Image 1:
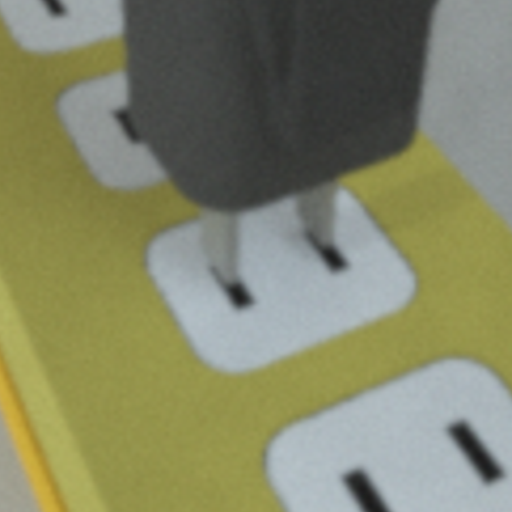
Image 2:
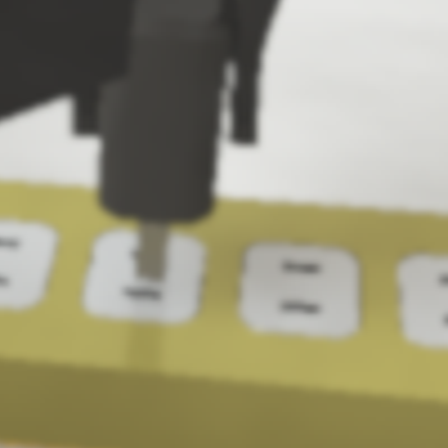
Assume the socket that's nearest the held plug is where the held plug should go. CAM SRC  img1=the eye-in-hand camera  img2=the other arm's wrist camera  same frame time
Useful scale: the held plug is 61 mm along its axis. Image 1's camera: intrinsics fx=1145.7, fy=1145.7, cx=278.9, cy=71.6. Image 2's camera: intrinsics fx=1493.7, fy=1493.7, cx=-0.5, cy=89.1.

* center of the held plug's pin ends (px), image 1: x=267, y=248
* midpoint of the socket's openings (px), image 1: x=280, y=266
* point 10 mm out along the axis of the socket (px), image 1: x=284, y=207
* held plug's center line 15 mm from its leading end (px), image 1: x=271, y=151
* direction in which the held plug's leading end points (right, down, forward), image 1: [-0.03, 0.80, 0.60]
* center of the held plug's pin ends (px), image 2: x=152, y=260
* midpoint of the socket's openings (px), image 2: x=145, y=273
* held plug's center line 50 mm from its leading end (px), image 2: x=167, y=43
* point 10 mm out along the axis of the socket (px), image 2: x=146, y=233
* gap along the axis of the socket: 2.6 mm
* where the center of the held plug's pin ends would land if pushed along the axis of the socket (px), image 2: x=152, y=270
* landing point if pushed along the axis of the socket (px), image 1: x=266, y=262

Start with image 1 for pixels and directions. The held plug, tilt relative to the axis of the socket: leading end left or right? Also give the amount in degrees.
right, 1.3 degrees

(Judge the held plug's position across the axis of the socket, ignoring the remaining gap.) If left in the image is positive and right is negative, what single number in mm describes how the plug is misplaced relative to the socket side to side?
+1.6 mm

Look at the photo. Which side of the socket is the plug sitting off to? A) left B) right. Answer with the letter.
A

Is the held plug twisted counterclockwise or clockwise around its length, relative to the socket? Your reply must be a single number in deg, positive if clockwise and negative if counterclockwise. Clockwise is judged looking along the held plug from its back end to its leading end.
-1.8

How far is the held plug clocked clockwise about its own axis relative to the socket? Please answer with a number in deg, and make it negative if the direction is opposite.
-1.8

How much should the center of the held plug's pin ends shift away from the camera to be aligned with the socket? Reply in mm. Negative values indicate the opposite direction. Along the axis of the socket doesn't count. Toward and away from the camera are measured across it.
-0.4
